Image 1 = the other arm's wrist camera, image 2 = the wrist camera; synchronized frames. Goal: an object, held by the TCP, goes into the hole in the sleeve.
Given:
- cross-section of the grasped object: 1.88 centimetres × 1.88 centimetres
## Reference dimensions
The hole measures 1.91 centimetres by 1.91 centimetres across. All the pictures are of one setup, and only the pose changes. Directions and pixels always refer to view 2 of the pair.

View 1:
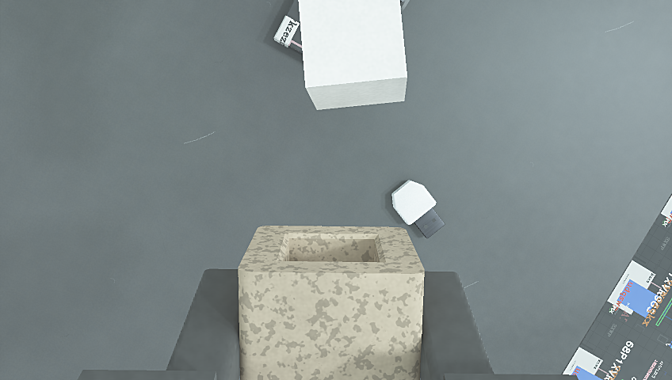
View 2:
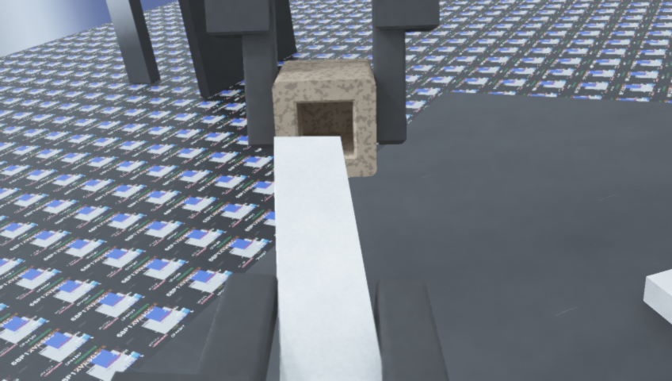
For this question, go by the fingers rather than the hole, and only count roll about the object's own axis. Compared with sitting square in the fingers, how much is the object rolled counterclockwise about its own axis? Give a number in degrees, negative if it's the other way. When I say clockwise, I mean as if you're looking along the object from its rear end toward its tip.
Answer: -0.9
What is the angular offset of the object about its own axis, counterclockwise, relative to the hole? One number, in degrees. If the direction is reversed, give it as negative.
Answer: -4.3
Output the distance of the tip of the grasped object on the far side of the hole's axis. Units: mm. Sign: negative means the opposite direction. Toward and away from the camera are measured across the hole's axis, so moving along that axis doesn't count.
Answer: +1.2
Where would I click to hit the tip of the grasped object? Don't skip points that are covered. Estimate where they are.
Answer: (306, 163)
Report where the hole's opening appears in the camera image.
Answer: (325, 130)
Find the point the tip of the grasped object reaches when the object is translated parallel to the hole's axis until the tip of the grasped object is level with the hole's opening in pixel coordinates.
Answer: (311, 132)

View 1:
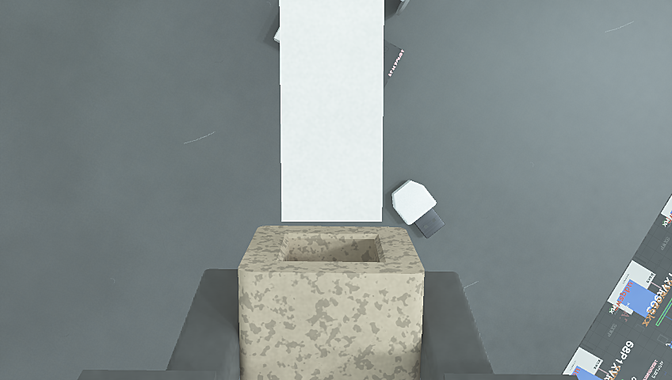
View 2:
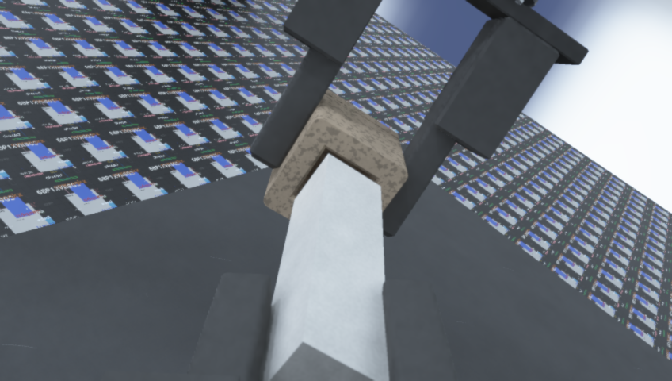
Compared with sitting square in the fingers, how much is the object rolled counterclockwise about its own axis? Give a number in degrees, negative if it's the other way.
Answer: -31.5
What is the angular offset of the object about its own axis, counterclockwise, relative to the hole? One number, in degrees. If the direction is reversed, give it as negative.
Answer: -1.2
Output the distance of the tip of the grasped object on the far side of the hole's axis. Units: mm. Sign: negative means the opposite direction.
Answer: -1.7
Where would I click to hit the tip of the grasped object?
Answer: (337, 193)
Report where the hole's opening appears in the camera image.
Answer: (334, 188)
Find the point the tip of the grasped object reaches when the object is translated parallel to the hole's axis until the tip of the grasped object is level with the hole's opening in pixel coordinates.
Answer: (337, 183)

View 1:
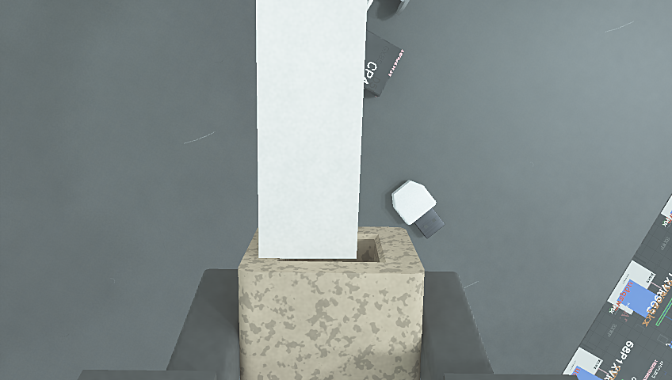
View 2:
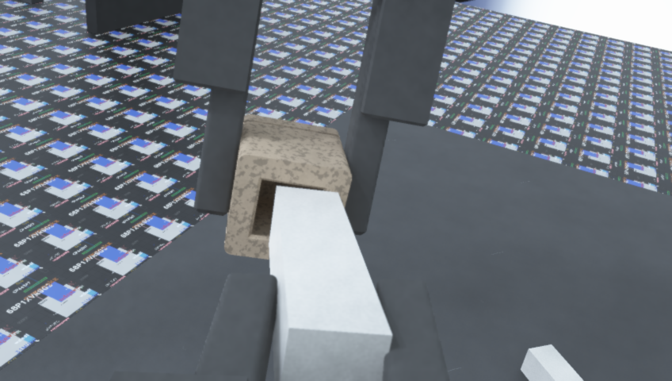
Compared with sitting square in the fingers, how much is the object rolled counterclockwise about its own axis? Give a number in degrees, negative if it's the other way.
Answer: -6.4
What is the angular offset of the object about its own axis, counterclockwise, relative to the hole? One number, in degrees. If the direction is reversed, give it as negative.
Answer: +2.9
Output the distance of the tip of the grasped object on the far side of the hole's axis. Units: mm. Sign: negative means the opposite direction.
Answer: +1.5
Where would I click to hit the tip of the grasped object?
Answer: (303, 218)
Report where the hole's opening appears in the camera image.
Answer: (287, 213)
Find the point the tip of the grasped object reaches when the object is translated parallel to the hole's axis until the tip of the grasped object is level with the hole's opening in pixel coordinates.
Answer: (303, 216)

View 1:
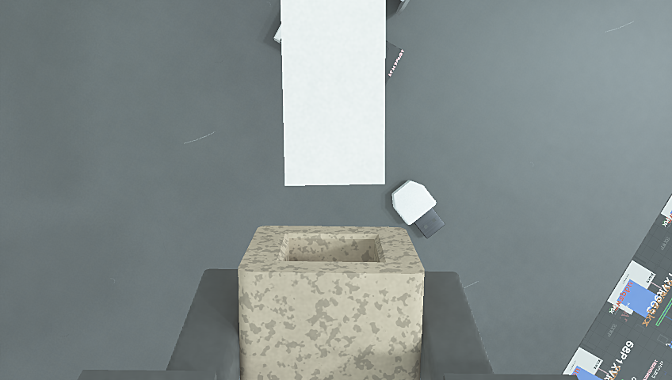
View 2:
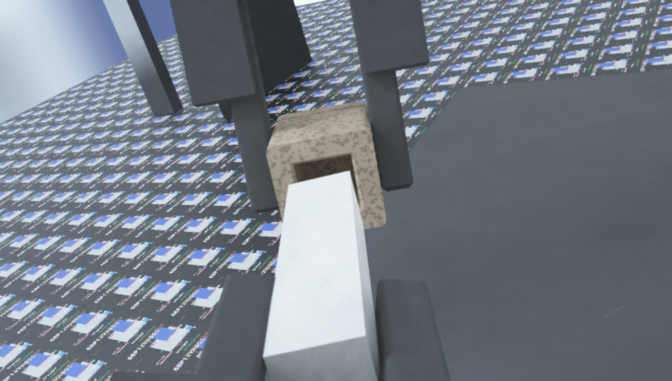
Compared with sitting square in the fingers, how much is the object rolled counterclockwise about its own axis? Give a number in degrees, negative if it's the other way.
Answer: +16.1
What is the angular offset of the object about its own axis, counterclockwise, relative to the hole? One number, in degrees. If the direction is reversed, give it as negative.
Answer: +3.0
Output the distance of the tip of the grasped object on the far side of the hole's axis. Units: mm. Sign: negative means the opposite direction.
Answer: +0.1
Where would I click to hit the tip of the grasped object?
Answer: (326, 205)
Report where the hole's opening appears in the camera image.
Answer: (327, 187)
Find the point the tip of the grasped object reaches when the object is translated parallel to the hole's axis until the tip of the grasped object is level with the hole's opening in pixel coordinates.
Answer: (327, 187)
